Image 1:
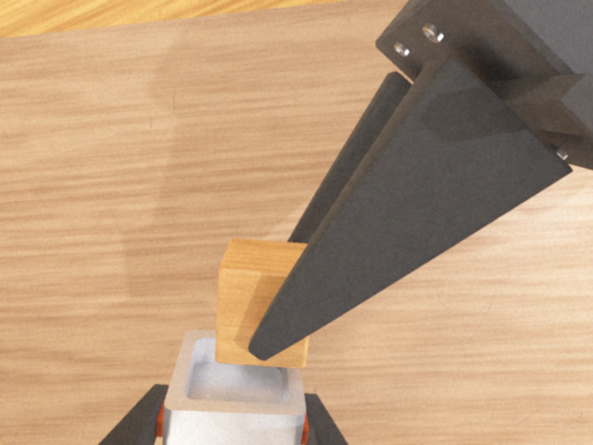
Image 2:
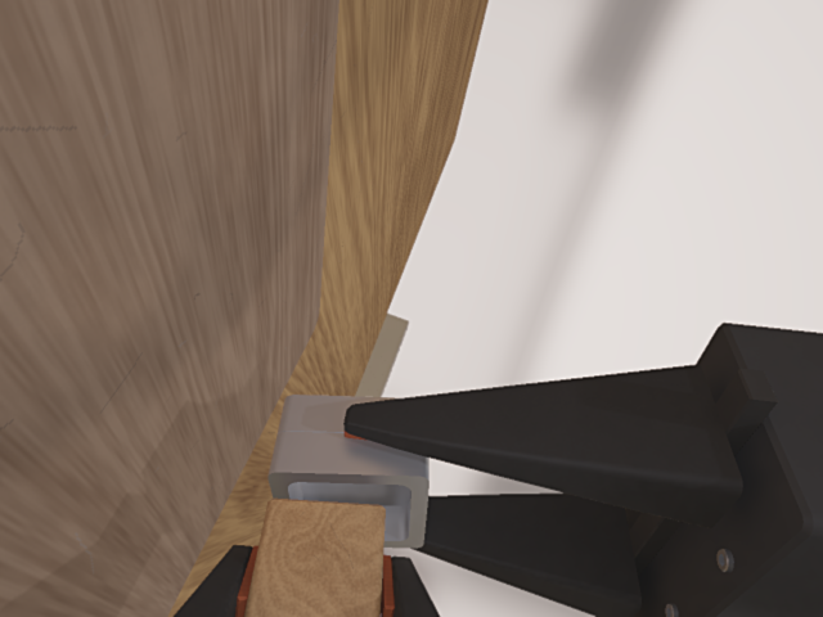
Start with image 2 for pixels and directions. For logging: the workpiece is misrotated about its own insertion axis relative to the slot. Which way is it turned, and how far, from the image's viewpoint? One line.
clockwise 4 degrees

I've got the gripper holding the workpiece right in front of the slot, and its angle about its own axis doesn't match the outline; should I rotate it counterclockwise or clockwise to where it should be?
Rotate it 4° counterclockwise.

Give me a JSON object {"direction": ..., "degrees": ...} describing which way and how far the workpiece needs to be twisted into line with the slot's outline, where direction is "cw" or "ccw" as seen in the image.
{"direction": "ccw", "degrees": 4}

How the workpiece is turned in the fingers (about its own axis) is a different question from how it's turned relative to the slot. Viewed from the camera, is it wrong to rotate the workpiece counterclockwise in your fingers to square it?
Yes

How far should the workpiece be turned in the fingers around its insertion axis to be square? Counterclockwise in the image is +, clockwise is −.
-3°

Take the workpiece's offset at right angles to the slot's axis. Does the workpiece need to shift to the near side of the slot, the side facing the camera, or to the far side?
far

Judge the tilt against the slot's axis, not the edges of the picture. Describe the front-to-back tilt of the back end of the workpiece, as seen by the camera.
Leaning away from the camera

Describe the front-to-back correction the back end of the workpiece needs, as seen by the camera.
Leaning toward the camera

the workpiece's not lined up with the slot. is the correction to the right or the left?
to the right

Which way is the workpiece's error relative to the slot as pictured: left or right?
Left

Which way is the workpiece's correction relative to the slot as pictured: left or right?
Right
